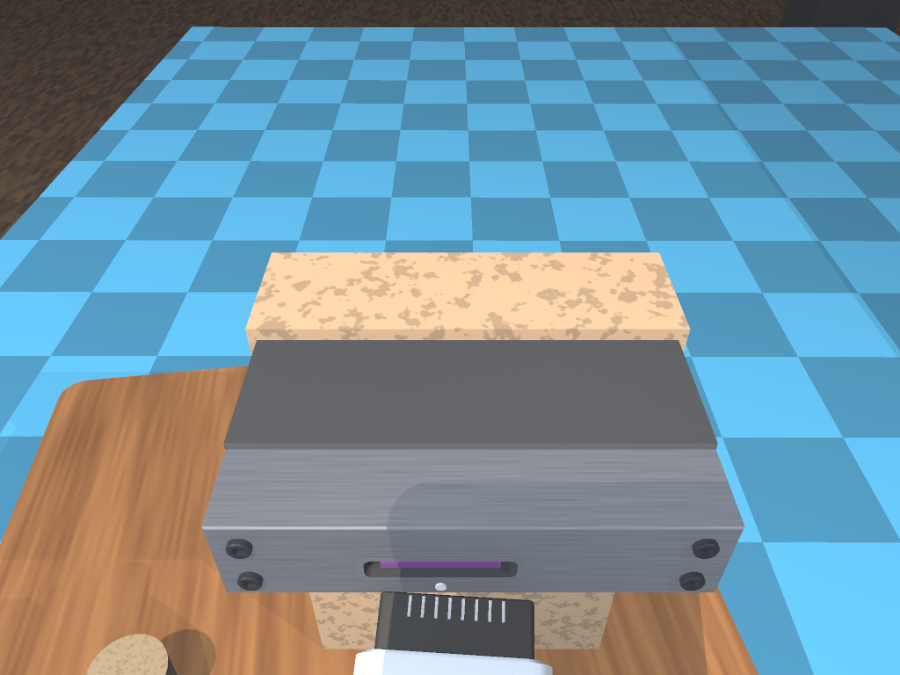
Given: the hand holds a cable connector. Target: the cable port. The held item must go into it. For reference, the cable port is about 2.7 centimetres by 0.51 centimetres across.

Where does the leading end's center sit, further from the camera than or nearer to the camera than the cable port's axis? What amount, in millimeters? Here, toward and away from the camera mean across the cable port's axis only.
3.2 mm further
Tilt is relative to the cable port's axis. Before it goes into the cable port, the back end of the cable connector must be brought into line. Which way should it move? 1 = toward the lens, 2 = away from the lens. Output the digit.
1
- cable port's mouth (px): (440, 569)
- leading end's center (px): (457, 599)
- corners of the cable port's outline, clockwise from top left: (362, 561), (518, 561), (516, 577), (364, 577)
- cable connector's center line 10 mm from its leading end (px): (453, 660)
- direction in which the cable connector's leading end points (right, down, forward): [0.06, -0.81, 0.58]
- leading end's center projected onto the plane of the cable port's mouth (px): (456, 579)
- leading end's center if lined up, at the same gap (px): (440, 589)
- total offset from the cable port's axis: 4.3 mm
